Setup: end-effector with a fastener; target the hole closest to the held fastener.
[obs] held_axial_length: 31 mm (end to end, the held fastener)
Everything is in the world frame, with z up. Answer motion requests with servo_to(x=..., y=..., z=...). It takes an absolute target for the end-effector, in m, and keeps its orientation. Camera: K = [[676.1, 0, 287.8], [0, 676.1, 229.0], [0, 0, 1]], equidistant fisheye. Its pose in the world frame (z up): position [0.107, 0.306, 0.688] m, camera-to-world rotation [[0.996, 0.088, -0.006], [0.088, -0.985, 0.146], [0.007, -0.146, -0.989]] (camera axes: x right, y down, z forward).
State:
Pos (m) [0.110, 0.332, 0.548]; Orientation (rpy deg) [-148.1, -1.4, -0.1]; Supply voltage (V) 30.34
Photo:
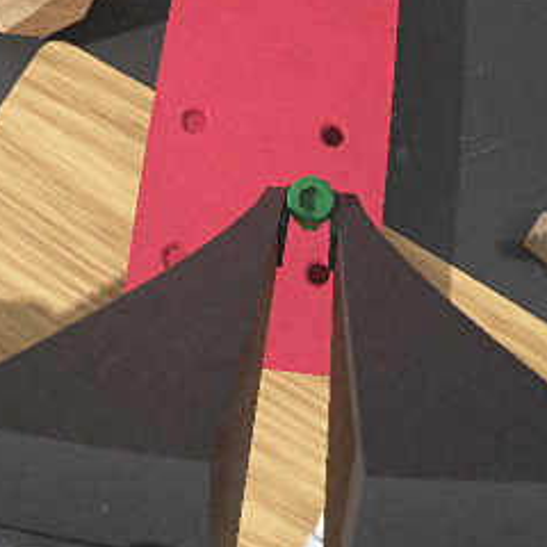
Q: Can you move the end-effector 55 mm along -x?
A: servo_to(x=0.055, y=0.332, z=0.548)
